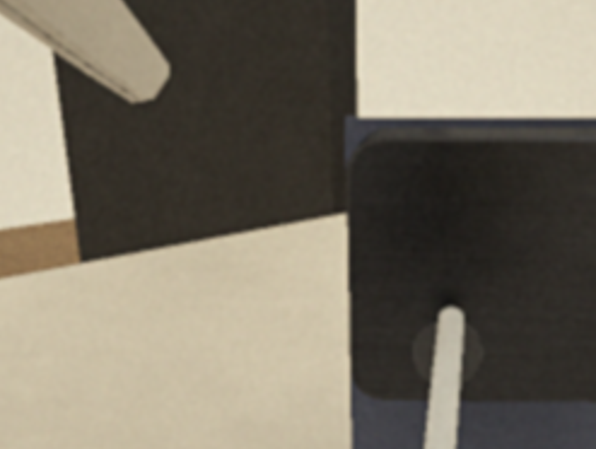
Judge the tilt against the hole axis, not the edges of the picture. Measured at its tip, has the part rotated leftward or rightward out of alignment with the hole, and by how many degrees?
Rightward, 5°

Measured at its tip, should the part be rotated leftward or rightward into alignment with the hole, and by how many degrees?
Leftward, 5°

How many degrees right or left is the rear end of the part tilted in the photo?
5° left.

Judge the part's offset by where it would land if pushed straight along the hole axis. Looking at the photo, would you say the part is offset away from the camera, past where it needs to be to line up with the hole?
No

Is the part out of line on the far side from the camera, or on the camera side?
On the camera side, 12 mm.

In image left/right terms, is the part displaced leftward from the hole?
No

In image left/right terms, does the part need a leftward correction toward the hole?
Yes

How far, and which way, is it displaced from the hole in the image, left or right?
2 mm right

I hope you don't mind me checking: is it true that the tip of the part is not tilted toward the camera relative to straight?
No

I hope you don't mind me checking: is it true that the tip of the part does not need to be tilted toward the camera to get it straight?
Yes
